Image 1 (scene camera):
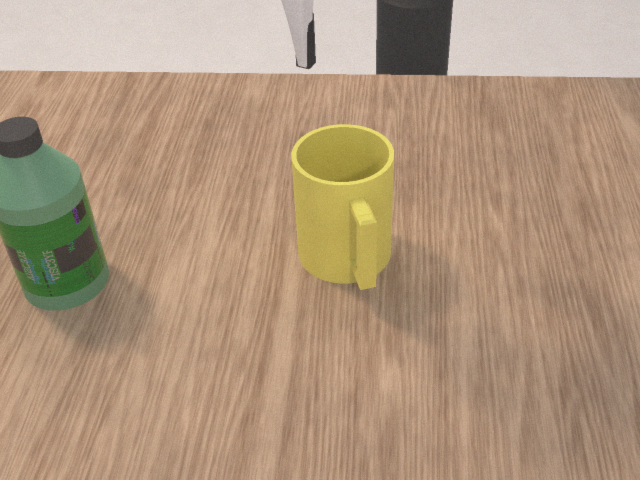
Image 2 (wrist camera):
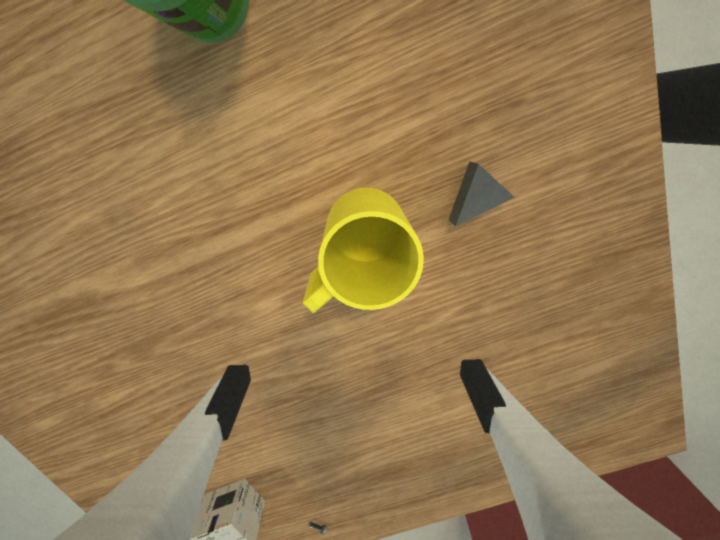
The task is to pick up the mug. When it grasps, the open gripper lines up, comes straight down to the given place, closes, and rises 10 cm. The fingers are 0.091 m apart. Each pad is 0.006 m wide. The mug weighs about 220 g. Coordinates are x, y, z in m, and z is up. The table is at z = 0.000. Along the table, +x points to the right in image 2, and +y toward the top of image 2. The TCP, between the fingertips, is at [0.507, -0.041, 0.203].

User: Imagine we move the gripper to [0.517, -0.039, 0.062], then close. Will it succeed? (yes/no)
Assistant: yes

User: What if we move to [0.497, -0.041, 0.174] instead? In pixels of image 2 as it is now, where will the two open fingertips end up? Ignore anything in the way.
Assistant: [245, 336] and [424, 332]

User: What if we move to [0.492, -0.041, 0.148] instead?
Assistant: [249, 311] and [407, 307]
